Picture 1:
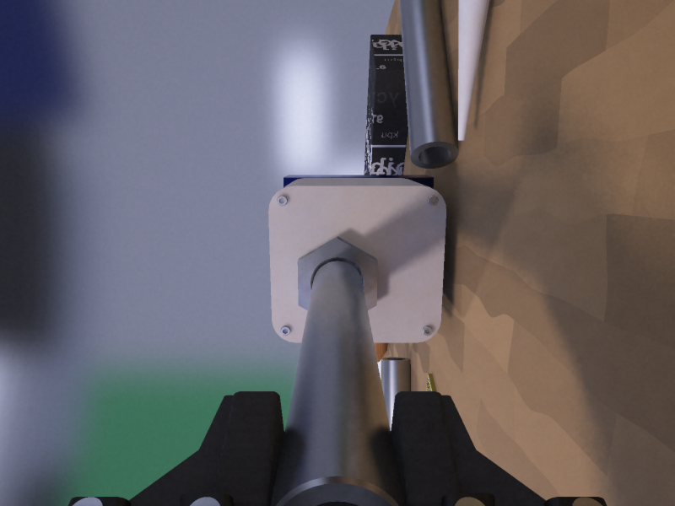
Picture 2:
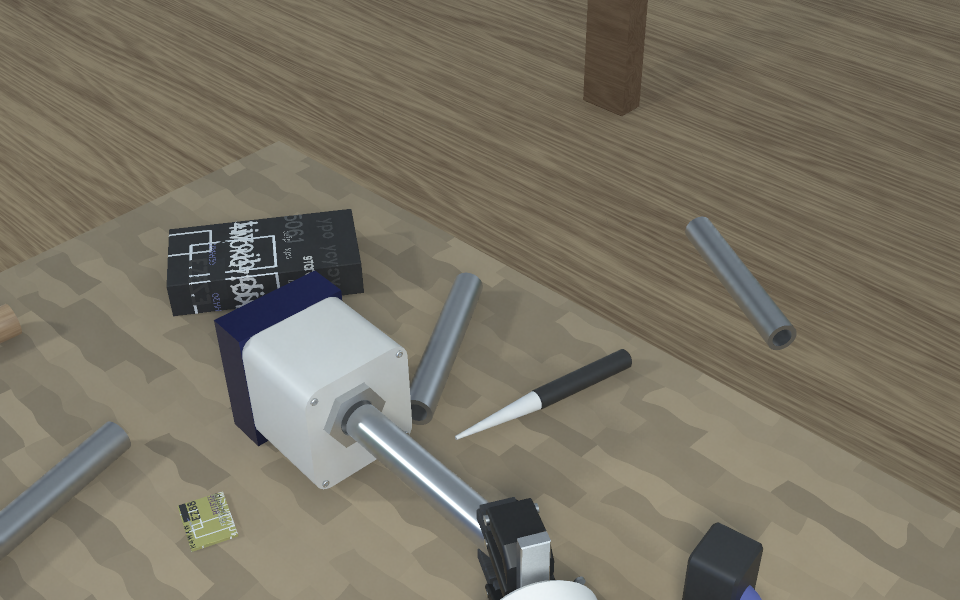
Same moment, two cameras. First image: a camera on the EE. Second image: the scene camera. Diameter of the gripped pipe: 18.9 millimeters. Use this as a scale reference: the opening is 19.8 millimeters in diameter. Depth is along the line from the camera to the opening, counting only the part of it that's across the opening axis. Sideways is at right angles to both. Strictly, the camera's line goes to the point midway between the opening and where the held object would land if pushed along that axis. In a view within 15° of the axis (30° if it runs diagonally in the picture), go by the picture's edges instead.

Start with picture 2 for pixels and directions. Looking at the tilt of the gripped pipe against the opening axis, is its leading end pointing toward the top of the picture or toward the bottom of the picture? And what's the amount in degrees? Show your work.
Leading end at (361, 420)
50 mm back along its center line: (424, 474)
If it were straight, that would be at (424, 474)
The difference has a component of 0.1 px toward the top of the picture
At about 2.11 px/mm, that's 0.1 / 2.11 = 0.0 mm
Its rear end leans asin(0.0 / 50) = 0° that way
Answer: 0 degrees
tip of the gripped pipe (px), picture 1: (337, 285)
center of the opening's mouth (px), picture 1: (337, 283)
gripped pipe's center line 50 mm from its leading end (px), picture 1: (337, 334)
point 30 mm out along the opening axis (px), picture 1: (337, 309)
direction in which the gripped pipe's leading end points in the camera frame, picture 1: [0.00, -0.21, 0.98]
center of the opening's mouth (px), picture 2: (358, 417)
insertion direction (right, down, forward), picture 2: [-0.66, -0.45, 0.59]
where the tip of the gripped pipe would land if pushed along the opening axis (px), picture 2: (358, 417)
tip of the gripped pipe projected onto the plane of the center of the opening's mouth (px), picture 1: (337, 283)
